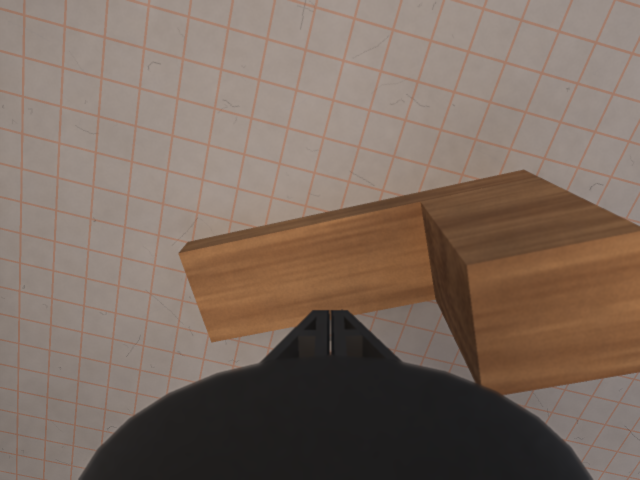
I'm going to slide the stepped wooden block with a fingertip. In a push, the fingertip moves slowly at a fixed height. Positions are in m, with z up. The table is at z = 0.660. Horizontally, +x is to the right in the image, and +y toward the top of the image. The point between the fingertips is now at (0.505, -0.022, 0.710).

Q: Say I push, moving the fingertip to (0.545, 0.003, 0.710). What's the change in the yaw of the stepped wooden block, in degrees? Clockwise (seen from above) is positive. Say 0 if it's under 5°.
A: 12

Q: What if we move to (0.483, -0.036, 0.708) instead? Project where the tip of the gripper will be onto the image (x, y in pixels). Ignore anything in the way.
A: (260, 354)

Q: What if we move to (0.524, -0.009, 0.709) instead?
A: (392, 284)

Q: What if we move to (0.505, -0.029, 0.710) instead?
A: (330, 340)

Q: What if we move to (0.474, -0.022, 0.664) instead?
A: (253, 263)
